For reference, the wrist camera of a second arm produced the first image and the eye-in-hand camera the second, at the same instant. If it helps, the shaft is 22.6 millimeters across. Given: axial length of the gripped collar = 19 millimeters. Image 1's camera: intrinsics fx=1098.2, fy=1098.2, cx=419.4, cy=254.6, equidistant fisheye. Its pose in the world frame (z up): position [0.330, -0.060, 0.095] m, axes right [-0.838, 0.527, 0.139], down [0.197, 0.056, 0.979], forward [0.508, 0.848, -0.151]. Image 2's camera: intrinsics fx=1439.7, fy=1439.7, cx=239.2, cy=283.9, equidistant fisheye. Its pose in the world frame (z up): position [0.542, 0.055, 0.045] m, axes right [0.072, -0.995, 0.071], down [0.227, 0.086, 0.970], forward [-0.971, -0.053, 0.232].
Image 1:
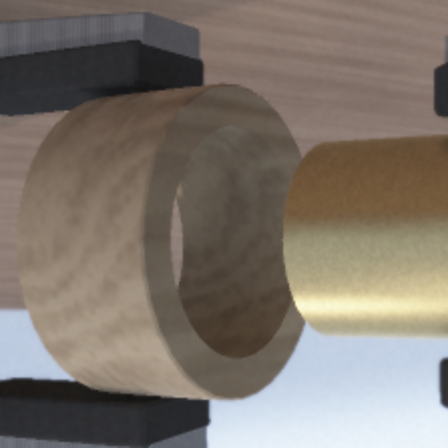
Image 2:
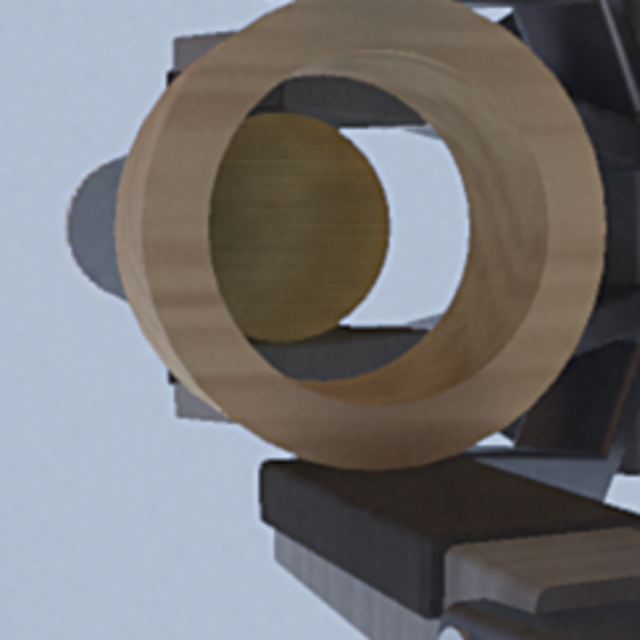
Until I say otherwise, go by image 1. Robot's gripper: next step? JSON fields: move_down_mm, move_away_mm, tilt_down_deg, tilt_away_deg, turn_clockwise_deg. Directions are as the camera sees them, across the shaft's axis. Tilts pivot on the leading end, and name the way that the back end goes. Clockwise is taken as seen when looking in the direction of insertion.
{"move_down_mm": -0.1, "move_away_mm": 1.3, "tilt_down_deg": 0, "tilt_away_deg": 1, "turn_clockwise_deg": 0}
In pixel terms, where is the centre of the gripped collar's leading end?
(240, 242)
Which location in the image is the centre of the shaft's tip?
(333, 239)
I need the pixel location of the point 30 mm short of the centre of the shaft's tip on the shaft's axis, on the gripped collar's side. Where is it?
(132, 243)
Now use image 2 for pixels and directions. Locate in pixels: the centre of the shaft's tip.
(281, 226)
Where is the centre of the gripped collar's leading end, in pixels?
(324, 227)
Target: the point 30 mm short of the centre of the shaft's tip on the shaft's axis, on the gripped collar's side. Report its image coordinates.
(362, 226)
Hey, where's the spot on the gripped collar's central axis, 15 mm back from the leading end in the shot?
(370, 227)
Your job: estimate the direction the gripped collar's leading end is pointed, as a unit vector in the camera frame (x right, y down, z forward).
[-0.19, -0.04, 0.98]
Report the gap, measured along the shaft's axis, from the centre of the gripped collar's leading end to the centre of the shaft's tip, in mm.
12.1 mm
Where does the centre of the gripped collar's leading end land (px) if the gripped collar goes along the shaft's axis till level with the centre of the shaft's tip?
(294, 227)
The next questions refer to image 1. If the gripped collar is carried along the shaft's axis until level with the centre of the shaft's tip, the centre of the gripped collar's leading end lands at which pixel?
(328, 240)
